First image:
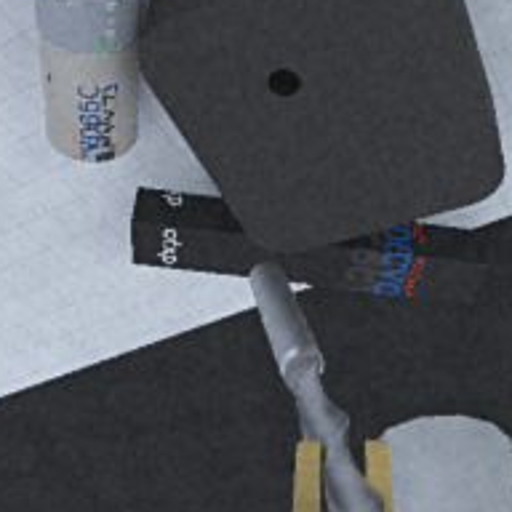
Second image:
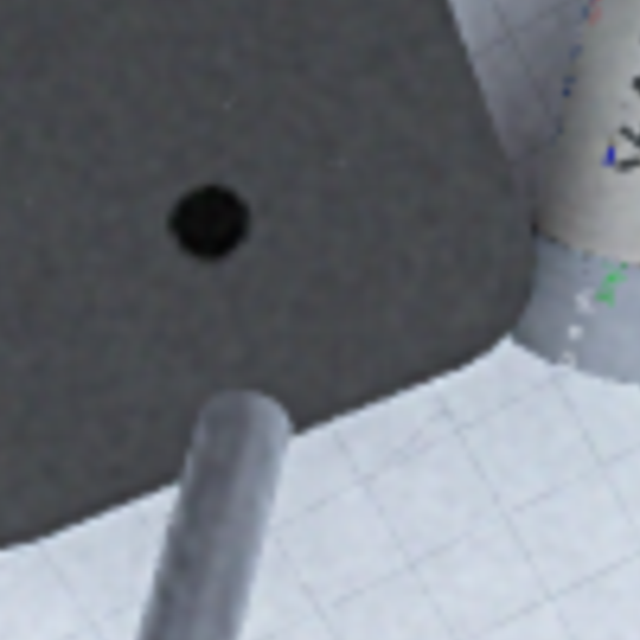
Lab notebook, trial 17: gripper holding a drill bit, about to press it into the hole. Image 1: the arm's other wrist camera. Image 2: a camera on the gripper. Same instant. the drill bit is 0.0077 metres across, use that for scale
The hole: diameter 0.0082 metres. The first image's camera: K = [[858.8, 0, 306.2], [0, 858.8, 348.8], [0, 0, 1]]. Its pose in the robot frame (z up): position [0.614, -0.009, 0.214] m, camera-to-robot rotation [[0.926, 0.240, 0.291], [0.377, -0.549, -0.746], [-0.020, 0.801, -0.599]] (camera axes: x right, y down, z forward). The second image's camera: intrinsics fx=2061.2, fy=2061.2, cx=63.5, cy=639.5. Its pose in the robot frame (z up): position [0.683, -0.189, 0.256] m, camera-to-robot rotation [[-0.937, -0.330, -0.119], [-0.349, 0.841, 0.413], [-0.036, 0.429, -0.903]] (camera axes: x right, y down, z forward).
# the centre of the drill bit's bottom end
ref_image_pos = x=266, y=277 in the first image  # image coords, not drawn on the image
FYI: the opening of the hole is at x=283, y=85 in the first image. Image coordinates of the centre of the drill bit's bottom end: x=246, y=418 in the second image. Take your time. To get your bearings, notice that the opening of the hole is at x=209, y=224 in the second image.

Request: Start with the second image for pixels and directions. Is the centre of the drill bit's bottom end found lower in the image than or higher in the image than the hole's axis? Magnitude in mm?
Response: 0.1 mm higher
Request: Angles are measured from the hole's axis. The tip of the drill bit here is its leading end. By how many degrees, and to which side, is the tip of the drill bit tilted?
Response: 12° to the right
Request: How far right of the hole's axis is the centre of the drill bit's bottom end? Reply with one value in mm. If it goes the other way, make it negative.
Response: +1.3
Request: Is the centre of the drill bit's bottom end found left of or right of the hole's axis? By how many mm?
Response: 1.3 mm right
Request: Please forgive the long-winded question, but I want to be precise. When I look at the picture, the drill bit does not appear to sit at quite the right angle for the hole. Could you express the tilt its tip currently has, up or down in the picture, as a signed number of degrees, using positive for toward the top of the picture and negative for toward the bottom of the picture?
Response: +24°
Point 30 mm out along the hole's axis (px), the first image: x=279, y=163
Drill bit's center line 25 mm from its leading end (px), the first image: x=288, y=331
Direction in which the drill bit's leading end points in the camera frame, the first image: [-0.20, -0.47, 0.86]
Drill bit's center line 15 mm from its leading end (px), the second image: x=211, y=549
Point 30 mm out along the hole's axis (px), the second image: x=218, y=299
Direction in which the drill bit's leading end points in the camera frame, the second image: [0.24, -0.75, 0.62]
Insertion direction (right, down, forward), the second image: [0.04, -0.43, 0.90]
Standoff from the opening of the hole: 65.5 mm
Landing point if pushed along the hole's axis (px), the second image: x=221, y=223
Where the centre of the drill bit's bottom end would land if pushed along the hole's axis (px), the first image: x=279, y=85
